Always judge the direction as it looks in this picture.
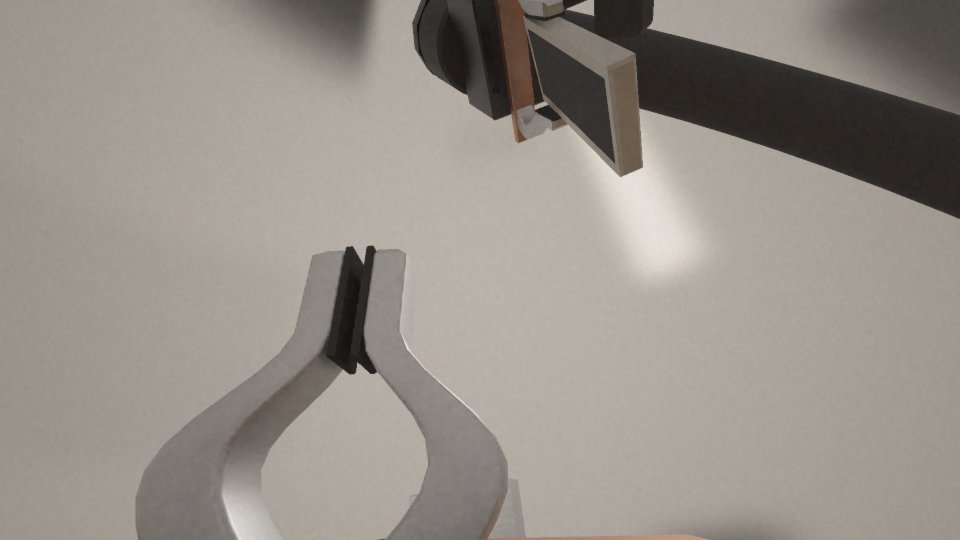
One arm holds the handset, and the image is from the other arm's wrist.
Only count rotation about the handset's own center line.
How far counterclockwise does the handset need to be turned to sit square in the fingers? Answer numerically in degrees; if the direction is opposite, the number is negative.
-9.1
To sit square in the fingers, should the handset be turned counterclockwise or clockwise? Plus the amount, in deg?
9.1 degrees clockwise
